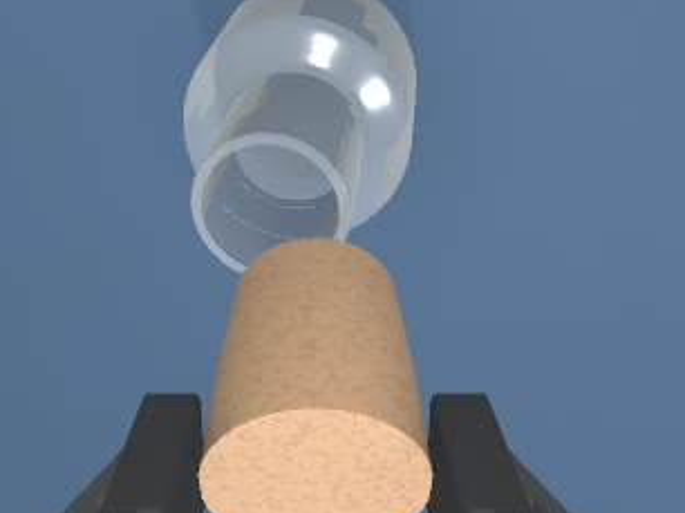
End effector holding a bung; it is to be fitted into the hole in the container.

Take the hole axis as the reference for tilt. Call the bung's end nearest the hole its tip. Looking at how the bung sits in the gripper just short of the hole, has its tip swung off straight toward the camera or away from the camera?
Its tip has swung 7° toward the camera.
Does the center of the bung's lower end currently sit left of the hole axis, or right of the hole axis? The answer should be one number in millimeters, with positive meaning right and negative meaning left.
13.7
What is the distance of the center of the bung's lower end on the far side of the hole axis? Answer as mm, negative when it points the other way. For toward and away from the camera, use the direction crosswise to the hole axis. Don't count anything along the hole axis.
-15.3
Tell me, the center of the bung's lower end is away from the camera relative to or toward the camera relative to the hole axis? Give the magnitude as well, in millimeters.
Toward, 15.3 mm
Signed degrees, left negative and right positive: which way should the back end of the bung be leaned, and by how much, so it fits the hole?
-9°
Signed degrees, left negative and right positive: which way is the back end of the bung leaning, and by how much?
+9°
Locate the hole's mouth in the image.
(269,211)
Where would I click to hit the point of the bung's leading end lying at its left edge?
(236,287)
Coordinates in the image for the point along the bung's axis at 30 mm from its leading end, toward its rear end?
(315,434)
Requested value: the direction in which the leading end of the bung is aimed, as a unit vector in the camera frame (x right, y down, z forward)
[0.00, -0.73, 0.68]
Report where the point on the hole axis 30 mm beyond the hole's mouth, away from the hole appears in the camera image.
(247,277)
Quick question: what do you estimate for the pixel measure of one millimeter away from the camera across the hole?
3.8
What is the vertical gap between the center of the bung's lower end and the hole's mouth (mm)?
55.9 mm
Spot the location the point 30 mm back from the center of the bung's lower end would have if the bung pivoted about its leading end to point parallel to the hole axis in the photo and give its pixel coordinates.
(292,410)
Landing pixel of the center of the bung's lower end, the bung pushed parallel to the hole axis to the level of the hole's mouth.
(344,170)
